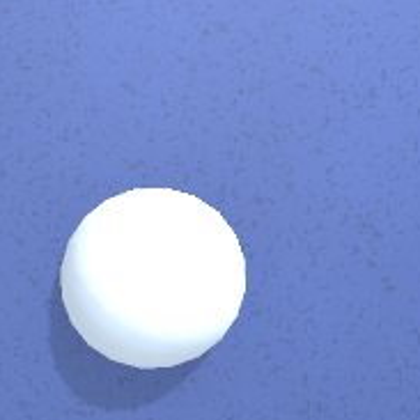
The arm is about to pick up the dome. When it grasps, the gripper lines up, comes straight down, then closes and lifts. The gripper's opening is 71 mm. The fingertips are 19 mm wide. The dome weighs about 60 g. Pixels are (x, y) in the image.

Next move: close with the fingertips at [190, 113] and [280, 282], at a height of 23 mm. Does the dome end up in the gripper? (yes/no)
no
